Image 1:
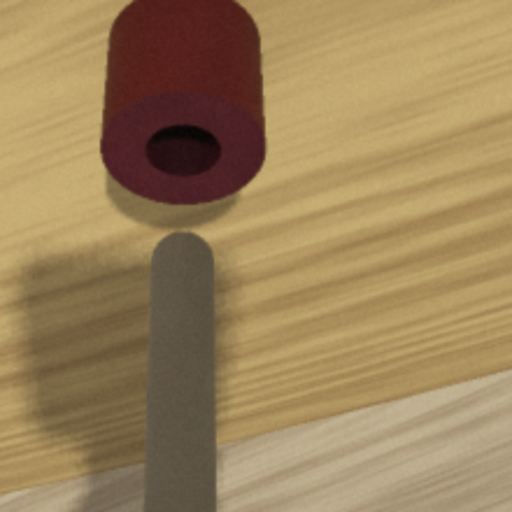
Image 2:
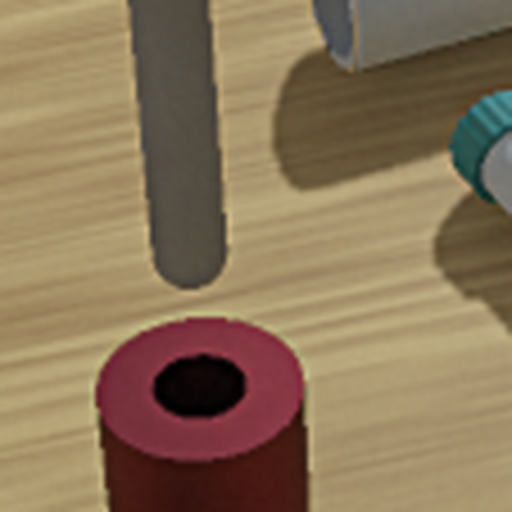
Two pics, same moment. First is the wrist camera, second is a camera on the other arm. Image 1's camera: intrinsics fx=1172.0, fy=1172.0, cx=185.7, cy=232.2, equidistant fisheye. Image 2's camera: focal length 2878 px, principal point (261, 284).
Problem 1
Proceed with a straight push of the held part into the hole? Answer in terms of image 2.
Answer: Yes. It's lined up and straight, so slide it straight in.
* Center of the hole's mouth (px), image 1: (183, 150)
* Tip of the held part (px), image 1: (182, 238)
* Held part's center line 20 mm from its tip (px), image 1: (181, 383)
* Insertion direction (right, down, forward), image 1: [0.01, -0.78, 0.63]
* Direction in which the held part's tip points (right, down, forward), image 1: [0.01, -0.78, 0.63]
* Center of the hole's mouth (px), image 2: (199, 386)
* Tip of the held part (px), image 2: (192, 280)
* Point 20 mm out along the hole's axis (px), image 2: (187, 232)
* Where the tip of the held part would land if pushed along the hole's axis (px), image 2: (200, 387)
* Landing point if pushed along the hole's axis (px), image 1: (183, 151)
